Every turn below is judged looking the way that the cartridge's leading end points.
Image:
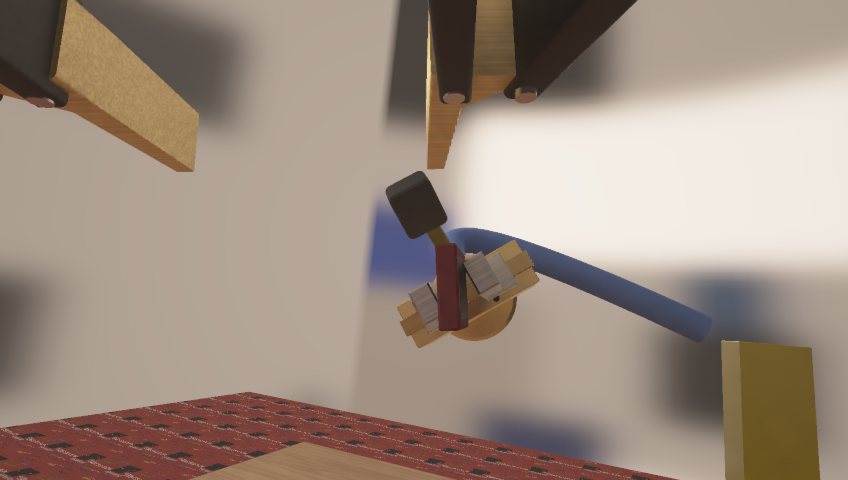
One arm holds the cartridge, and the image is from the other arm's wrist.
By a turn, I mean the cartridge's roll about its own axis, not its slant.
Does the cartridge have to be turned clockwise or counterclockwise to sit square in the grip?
clockwise
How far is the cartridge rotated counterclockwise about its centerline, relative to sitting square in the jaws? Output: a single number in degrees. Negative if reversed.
26
